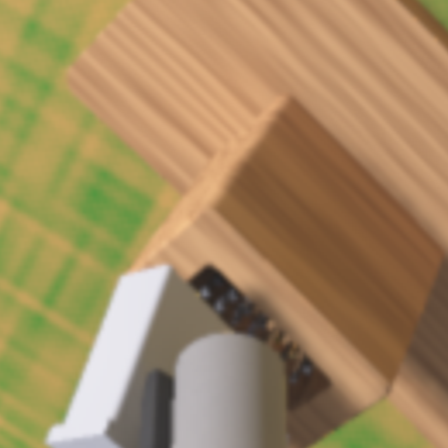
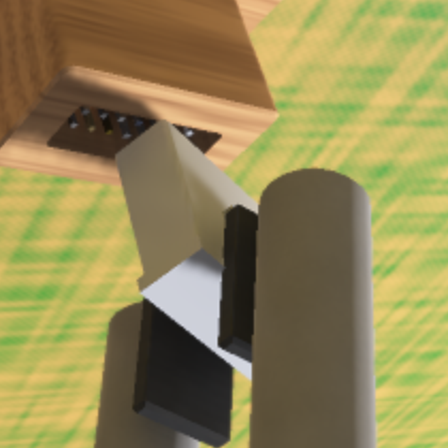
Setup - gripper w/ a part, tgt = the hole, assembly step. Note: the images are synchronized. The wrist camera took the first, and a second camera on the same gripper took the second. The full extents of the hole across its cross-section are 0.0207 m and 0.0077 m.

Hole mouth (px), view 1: [252, 338]
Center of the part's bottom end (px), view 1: [197, 324]
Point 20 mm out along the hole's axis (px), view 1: [196, 438]
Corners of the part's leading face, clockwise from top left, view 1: [119, 275], [170, 261], [272, 372], [221, 381]
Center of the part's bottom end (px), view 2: [193, 185]
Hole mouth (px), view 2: [136, 140]
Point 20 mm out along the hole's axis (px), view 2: [183, 289]
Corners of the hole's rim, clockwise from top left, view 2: [80, 104], [224, 134], [186, 172], [43, 146]
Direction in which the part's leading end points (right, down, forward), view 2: [-0.15, -0.69, 0.71]
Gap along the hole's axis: 5.3 mm
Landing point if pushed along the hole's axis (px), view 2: [180, 148]
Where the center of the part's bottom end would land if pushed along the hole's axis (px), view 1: [212, 300]
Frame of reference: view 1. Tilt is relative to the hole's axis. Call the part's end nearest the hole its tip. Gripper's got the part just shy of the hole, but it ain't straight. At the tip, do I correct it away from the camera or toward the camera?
Away
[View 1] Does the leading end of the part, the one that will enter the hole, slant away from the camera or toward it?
toward
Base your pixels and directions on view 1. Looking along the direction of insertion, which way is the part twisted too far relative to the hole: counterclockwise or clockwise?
clockwise
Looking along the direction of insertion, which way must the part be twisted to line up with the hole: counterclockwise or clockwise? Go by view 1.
counterclockwise
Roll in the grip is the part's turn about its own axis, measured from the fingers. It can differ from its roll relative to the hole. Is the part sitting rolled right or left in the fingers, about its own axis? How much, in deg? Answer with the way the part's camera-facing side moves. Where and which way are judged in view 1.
17° right
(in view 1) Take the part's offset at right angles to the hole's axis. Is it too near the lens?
Yes
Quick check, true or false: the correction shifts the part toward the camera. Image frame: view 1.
False
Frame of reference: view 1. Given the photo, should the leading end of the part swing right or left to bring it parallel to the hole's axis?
Right
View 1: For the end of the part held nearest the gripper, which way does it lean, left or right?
right
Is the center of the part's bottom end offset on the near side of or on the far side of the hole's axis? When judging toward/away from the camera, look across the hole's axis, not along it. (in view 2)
Far side
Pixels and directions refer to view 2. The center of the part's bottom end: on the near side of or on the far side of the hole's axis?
Far side
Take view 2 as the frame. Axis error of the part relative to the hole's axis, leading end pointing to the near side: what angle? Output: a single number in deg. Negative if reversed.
-19
